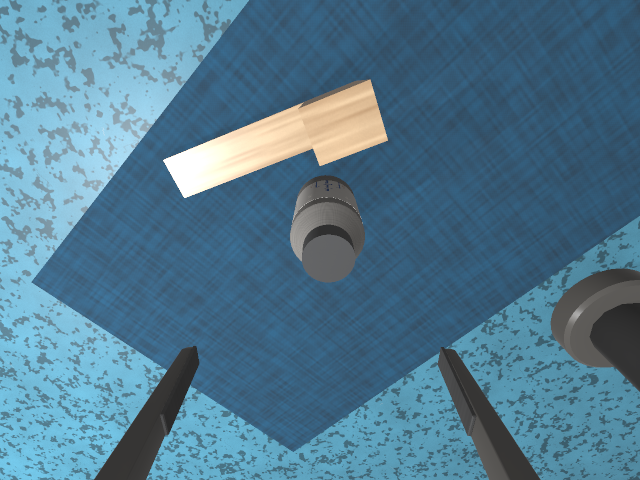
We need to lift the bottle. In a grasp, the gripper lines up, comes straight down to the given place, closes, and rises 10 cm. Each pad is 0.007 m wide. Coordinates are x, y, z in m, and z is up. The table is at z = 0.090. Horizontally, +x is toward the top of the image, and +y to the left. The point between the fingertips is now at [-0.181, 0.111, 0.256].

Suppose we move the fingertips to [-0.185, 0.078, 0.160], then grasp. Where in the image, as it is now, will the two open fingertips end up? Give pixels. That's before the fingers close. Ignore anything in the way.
[309, 241] and [442, 242]

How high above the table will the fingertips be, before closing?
0.070 m

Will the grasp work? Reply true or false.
false

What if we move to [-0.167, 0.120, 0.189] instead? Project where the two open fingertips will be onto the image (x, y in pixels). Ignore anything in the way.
[220, 232] and [380, 233]

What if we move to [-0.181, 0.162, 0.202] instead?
[123, 271] and [290, 272]
